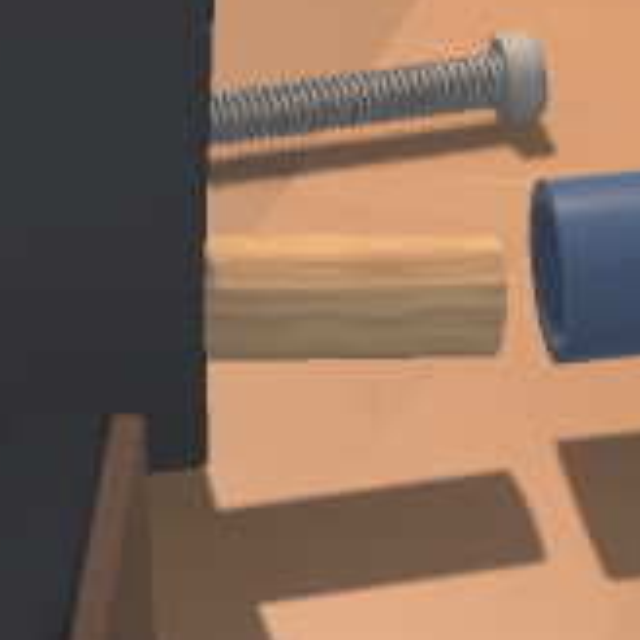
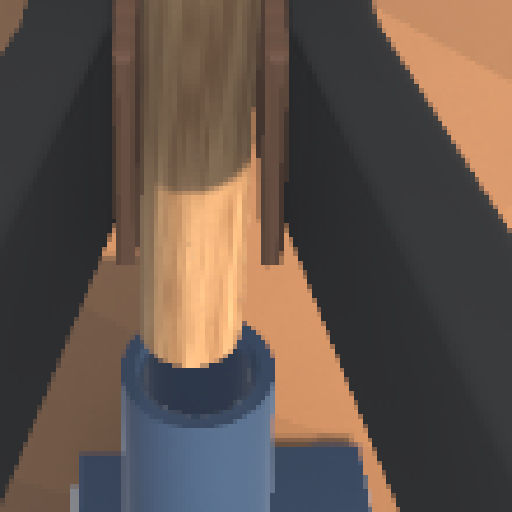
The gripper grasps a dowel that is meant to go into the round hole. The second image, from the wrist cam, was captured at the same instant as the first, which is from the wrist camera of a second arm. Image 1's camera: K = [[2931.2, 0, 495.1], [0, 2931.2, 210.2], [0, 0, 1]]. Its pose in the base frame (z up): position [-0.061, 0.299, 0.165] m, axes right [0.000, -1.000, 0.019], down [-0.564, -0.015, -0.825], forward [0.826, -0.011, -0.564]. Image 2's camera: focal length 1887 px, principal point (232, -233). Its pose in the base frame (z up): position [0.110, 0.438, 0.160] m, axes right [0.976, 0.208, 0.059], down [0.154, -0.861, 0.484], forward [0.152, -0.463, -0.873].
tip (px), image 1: (493, 294)
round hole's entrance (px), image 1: (548, 272)
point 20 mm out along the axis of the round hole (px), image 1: (319, 295)
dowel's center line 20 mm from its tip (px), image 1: (263, 297)
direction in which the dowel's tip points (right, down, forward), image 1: [0.98, -0.01, 0.21]
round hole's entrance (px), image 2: (197, 367)
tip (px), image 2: (190, 324)
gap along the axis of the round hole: 4.9 mm
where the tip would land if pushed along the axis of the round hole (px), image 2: (190, 359)
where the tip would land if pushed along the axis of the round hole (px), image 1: (549, 288)
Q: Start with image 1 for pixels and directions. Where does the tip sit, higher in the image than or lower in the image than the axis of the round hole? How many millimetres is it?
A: lower, 1.4 mm
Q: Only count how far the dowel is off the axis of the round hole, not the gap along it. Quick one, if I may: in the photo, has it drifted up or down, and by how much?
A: Down, 1.4 mm
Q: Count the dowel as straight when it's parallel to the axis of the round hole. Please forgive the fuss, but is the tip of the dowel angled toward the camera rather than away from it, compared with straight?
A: No
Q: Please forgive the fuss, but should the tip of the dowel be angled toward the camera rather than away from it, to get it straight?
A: Yes
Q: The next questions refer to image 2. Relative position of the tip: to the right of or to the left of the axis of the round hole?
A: left
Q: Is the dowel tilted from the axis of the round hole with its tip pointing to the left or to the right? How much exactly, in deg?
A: left, 1.4°
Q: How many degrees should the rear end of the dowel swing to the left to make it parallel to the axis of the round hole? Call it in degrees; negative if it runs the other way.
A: 1.4
